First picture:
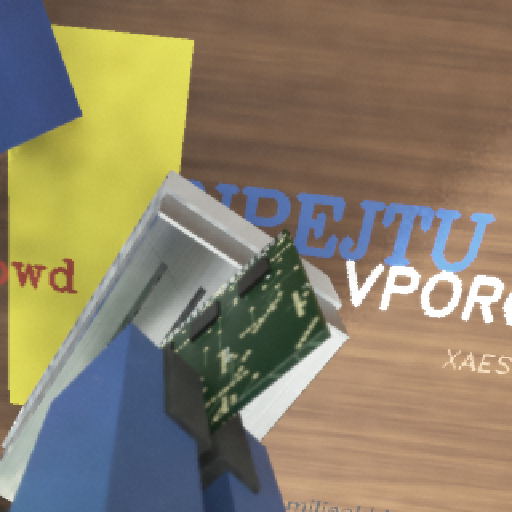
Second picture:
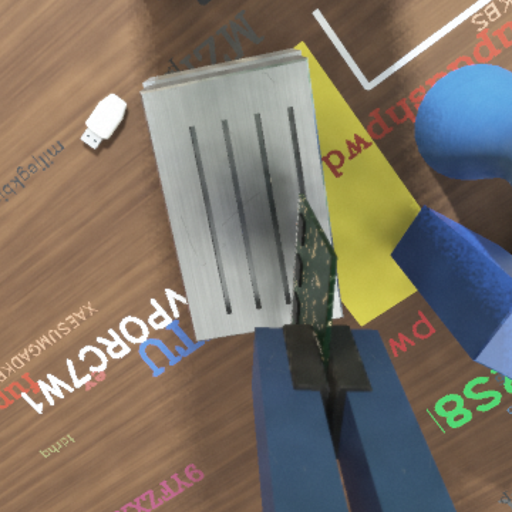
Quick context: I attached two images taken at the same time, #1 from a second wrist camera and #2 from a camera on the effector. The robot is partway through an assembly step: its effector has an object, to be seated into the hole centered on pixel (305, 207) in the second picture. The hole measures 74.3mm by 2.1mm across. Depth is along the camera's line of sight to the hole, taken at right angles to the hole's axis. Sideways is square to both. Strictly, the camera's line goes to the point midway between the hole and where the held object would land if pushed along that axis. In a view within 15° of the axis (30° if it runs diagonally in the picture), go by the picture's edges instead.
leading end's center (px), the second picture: (294, 292)
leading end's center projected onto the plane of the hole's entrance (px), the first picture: (173, 317)
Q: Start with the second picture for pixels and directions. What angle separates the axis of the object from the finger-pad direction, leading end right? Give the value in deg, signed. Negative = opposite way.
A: 0.3
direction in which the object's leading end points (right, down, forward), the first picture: [0.08, -0.44, 0.89]
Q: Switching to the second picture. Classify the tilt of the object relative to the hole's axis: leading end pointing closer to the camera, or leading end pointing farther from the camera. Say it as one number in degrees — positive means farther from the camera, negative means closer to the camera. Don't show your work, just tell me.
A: 0.1
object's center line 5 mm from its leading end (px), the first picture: (169, 345)
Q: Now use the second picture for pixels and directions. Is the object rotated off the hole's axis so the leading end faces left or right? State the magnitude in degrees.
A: right, 0.2°
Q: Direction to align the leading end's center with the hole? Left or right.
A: right
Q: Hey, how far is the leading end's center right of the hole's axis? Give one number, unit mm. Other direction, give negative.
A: -14.5
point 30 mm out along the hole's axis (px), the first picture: (70, 429)
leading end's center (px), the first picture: (170, 337)
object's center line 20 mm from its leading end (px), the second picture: (302, 318)
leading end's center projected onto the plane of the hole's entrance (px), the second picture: (289, 277)
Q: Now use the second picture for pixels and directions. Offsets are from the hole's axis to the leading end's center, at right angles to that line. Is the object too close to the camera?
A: No.
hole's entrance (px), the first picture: (92, 374)
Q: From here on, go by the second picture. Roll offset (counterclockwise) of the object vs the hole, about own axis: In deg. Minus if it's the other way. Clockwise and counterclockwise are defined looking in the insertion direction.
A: -11.8
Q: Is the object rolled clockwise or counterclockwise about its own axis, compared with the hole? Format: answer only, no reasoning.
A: clockwise
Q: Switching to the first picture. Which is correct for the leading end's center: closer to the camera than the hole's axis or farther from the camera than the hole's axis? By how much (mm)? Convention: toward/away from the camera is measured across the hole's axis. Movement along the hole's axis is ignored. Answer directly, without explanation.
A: closer, 22.5 mm
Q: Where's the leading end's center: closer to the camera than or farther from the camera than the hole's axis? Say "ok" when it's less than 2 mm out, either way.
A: closer
